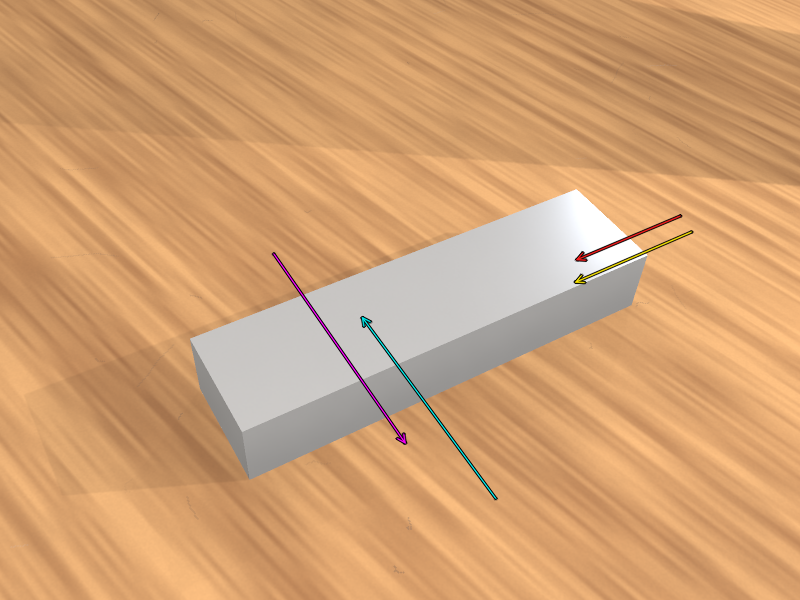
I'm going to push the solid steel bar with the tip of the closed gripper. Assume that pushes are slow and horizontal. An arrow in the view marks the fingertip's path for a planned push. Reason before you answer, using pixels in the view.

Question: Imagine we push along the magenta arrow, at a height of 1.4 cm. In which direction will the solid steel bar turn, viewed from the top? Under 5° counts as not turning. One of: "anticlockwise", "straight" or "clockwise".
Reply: Center of mass: (428, 320)
Path: (273, 253) to (405, 442)
Looking along the push, its line passes 2.9 cm right of the center of mass.
Pushing on the right turns it counterclockwise.
Answer: anticlockwise
